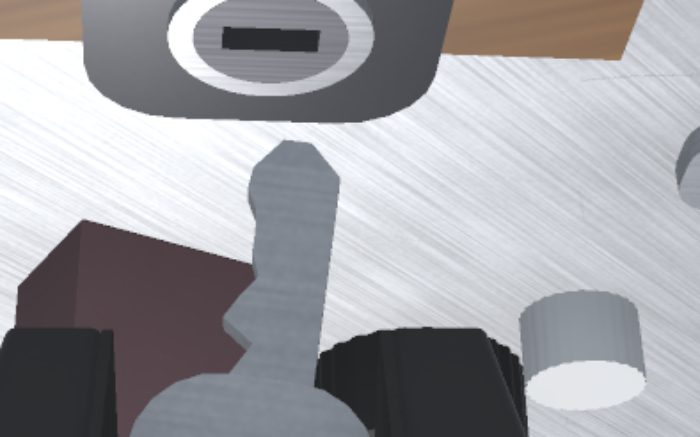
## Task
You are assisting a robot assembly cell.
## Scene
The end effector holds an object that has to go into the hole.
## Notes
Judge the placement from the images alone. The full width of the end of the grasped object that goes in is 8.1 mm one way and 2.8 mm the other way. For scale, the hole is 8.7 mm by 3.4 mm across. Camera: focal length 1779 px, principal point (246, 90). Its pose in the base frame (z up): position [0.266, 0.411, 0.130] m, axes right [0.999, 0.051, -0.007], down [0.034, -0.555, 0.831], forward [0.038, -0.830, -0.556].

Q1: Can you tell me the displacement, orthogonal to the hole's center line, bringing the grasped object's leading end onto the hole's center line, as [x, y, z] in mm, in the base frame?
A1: [-2.4, 1.1, 0.0]
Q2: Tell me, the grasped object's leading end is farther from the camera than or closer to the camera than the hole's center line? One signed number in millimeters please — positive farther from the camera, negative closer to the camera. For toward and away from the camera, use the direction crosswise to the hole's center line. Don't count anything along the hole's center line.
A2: 1.3
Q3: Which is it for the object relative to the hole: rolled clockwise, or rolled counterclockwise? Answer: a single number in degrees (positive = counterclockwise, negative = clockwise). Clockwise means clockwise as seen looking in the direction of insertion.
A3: 3
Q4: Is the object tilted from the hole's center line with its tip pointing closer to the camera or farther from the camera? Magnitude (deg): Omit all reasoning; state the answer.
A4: 4° closer
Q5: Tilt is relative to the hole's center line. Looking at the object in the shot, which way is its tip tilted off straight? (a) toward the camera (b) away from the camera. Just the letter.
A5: a
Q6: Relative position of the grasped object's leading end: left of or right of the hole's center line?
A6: right
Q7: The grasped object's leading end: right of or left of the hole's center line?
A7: right
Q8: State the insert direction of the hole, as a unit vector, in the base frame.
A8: [0.00, 0.00, -1.00]
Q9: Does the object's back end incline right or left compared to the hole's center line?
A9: left
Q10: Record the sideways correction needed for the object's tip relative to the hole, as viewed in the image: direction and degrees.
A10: Left, 8°
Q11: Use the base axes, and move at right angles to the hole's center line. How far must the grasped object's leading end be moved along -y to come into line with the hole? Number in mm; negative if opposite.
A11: -1.1
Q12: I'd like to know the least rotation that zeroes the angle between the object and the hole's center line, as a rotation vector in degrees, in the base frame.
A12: [-4, 7, 0]
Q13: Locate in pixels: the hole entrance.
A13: (270, 39)
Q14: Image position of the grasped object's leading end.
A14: (297, 148)
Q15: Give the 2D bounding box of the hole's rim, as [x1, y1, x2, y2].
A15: [221, 26, 320, 51]
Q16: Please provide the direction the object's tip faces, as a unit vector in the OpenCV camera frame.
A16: [0.14, -0.86, 0.49]
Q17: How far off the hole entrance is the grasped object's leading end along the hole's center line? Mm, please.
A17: 10.8 mm
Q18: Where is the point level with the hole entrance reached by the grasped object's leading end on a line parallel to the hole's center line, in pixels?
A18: (296, 47)
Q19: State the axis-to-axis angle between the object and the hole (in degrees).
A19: 9
